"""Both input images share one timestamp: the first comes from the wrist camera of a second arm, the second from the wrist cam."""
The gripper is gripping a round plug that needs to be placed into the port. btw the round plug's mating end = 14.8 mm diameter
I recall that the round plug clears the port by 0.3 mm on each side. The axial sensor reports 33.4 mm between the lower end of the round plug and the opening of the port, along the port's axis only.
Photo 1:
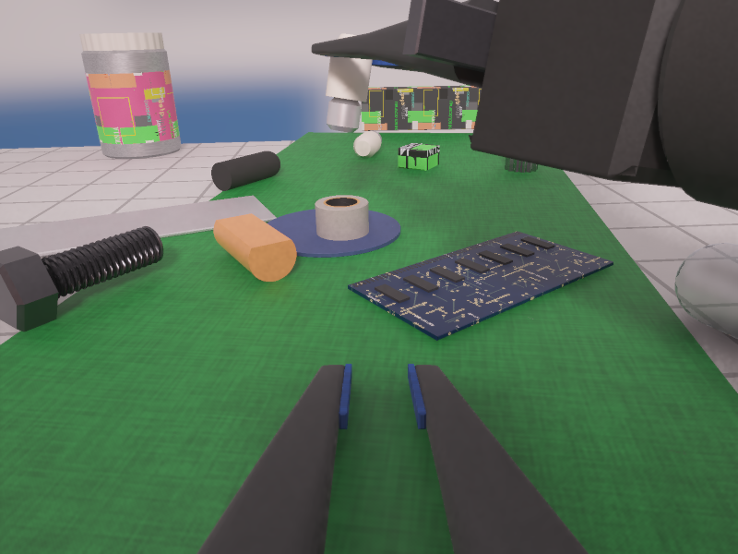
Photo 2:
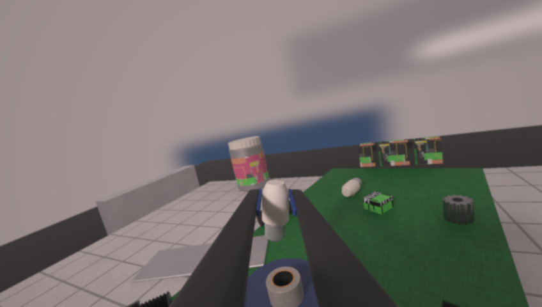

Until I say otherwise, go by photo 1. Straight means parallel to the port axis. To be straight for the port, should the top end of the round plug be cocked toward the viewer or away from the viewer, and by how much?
Toward the viewer, 6°
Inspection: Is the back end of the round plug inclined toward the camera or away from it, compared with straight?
The back end is inclined 6° away from the camera.
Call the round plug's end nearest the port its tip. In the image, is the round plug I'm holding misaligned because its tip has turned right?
No
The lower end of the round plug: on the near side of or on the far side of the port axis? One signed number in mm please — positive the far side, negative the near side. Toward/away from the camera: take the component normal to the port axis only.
0
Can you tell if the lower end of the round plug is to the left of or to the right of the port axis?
right
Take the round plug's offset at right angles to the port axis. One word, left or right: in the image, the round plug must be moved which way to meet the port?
left
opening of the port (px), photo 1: (341, 202)
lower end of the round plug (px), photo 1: (341, 130)
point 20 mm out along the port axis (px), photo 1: (340, 160)
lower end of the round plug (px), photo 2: (275, 237)
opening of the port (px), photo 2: (282, 278)
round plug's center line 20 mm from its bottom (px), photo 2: (275, 210)
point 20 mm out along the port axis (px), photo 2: (277, 254)
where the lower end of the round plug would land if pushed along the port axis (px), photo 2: (284, 278)
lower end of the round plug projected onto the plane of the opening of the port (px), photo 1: (344, 202)
